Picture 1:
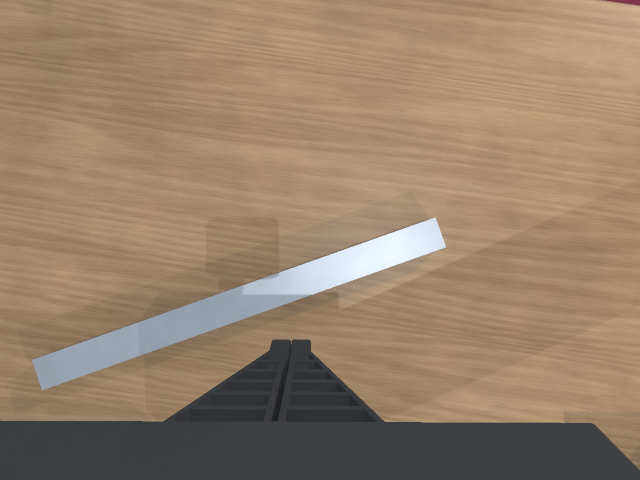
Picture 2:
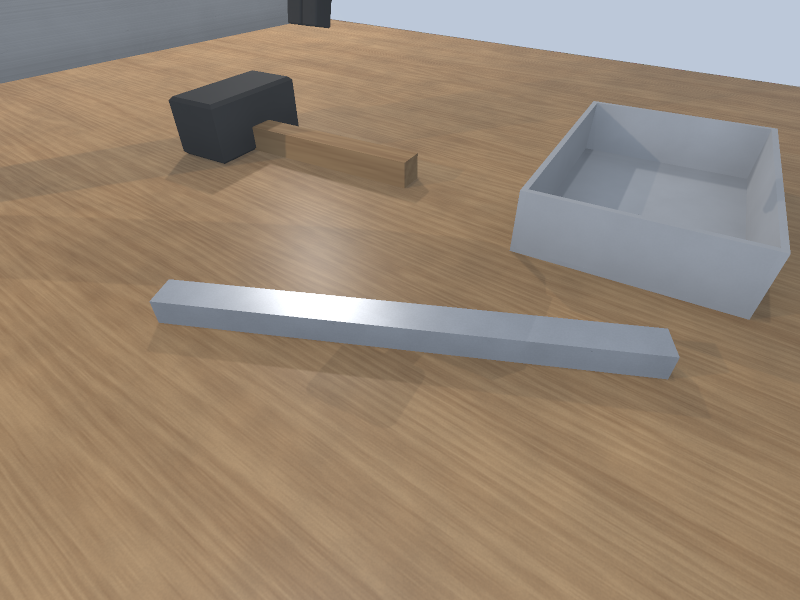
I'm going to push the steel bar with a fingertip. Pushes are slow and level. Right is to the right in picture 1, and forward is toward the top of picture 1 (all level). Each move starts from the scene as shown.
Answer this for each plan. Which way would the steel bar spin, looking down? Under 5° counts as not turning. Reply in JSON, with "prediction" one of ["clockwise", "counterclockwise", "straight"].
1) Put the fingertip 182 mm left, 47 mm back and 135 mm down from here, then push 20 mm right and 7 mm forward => {"prediction": "straight"}
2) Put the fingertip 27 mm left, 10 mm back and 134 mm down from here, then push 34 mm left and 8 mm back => {"prediction": "straight"}
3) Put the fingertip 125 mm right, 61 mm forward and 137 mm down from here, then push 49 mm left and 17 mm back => {"prediction": "straight"}
